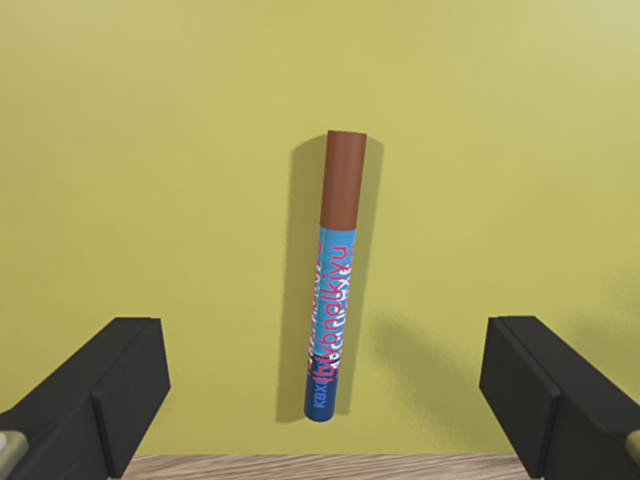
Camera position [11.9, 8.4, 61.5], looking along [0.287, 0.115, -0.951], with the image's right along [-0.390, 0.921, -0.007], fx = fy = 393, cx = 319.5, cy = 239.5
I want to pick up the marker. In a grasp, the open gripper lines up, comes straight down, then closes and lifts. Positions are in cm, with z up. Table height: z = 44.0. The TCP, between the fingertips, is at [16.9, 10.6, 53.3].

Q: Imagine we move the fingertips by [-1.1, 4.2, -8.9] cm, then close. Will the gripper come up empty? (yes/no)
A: yes

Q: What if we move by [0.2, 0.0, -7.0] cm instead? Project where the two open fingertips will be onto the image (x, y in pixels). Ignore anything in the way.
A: [229, 258] and [414, 257]

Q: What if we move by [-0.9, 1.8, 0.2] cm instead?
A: [246, 353] and [571, 352]

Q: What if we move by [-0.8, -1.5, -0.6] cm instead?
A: [124, 293] and [433, 292]

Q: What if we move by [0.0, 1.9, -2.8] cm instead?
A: [257, 322] and [500, 321]

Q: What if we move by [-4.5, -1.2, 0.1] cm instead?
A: [170, 160] and [544, 157]

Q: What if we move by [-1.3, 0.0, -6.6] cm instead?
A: [239, 228] and [434, 227]
